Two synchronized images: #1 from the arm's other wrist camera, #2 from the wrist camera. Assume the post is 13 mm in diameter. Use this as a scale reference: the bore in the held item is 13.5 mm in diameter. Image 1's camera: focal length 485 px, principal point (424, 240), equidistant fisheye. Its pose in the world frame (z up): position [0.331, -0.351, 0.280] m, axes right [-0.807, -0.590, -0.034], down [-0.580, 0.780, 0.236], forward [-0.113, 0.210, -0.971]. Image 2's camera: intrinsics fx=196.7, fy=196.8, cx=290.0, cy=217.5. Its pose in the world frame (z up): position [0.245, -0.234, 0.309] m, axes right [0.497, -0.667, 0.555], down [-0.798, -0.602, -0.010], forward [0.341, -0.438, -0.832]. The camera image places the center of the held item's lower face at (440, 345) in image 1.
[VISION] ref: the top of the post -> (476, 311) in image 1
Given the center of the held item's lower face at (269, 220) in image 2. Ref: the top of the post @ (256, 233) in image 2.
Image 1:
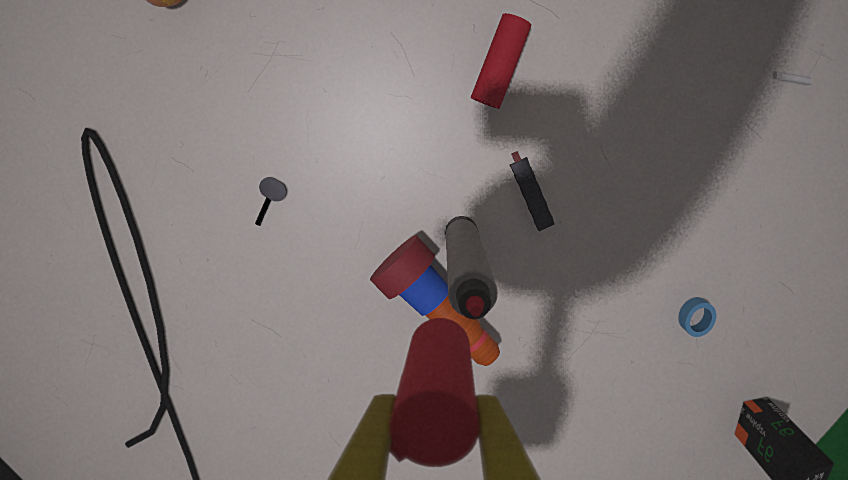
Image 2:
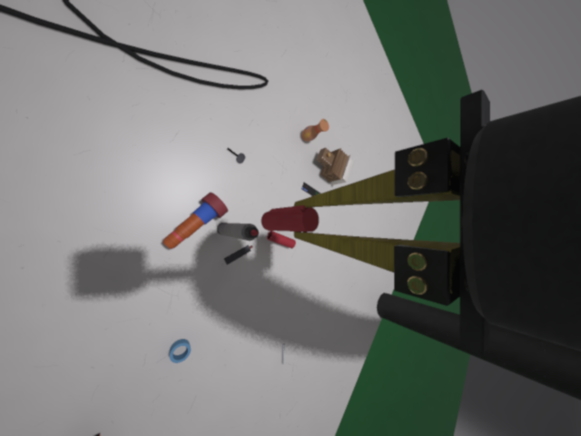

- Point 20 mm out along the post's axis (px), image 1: (480, 335)
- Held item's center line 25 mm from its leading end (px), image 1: (437, 378)
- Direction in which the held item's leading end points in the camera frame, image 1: [0.05, -0.11, 0.99]
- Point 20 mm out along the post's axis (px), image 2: (265, 234)
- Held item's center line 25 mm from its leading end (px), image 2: (287, 220)
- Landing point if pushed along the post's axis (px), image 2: (256, 220)
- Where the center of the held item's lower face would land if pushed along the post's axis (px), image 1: (440, 311)
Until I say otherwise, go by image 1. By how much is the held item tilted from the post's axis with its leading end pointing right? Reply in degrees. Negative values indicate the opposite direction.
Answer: 0.4
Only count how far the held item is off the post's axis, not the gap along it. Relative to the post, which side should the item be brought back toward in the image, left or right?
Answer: Right
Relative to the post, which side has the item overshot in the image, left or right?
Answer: Left
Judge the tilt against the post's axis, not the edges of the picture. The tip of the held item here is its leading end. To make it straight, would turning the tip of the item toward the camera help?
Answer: Yes
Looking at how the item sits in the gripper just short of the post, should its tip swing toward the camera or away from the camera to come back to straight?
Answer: Its tip should swing 7.4° toward the camera.
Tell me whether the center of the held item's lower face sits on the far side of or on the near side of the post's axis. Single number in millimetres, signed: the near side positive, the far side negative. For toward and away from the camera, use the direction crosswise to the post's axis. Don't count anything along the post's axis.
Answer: 1
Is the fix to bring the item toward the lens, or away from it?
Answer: Away from the lens, 1 mm.
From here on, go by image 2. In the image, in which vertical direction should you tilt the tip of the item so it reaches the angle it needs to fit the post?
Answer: Up
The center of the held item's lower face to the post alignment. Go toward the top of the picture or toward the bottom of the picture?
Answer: Down
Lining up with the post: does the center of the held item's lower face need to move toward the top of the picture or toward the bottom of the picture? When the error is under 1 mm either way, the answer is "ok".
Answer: Down
